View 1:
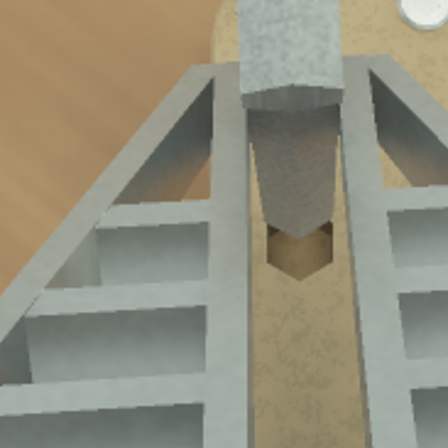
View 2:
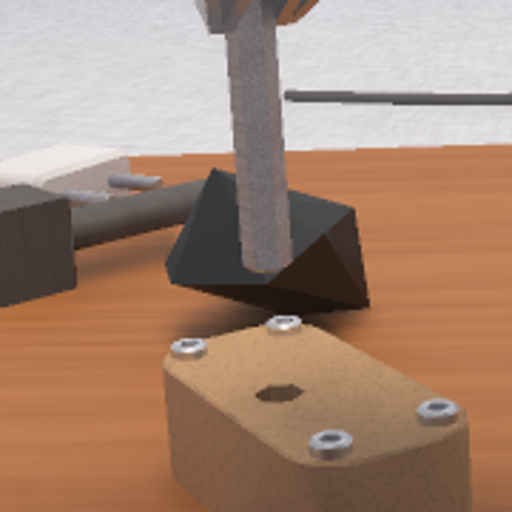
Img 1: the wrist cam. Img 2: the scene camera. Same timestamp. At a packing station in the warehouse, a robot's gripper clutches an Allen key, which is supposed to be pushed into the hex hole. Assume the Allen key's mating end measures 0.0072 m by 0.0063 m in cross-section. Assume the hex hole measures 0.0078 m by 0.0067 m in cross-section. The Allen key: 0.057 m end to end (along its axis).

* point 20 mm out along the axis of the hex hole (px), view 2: [269, 264]
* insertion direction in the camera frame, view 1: [-0.03, 0.37, 0.93]
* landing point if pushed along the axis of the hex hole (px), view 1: [299, 236]
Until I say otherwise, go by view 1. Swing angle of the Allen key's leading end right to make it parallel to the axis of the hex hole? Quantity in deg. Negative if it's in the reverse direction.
0
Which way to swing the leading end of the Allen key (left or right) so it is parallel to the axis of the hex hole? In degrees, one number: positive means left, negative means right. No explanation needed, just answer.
0
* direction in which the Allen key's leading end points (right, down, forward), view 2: [0.05, 0.98, 0.19]
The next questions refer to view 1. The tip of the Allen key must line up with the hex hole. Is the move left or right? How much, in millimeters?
0.0 mm
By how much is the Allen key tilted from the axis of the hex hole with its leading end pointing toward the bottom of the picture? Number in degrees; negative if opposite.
0
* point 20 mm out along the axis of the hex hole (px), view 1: [297, 206]
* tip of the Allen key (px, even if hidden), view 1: [297, 200]
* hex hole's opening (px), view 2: [279, 393]
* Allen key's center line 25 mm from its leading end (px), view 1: [294, 140]
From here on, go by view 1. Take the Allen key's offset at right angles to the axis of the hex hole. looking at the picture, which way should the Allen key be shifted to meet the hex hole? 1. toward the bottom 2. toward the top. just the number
1
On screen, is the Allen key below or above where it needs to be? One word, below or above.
above
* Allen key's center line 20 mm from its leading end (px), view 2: [258, 133]
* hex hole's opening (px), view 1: [299, 242]
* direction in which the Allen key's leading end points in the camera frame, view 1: [-0.03, 0.37, 0.93]
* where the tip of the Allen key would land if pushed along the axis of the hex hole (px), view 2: [277, 392]
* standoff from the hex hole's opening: 19.5 mm
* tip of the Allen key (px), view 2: [267, 266]
